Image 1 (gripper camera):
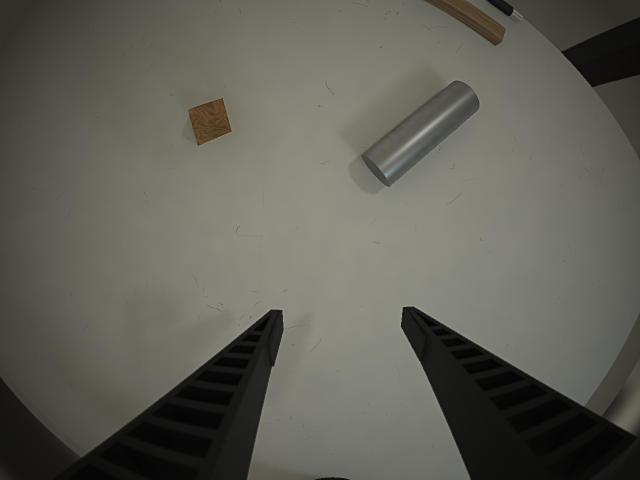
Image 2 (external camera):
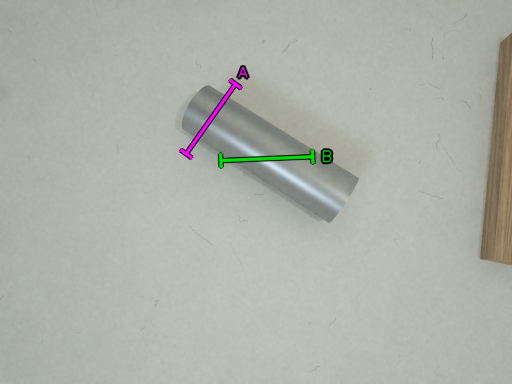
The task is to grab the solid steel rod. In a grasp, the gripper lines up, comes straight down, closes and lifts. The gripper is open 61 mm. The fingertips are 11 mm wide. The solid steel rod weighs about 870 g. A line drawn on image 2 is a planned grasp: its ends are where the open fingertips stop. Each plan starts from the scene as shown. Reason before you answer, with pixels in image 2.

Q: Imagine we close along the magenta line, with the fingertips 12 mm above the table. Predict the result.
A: Open fingertips: (186, 153) and (235, 84)
Way in: clear.
The fingers overlap it by 23 mm from their tips.
Width at the pads: 34 mm
Once gripped, the pads press on it head-on.
Weight: about 870 g
Center of mass: (268, 153), 48 mm horizontally from the middle of where it's gripped
That's more twist than the pads can resist.
Answer: It swings in the fingers, since they grip too far from its center of mass.

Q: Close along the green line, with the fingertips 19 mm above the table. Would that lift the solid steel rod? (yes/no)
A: Open fingertips: (220, 160) and (312, 156)
Way in: a finger hits the solid steel rod at (317, 159).
Answer: no
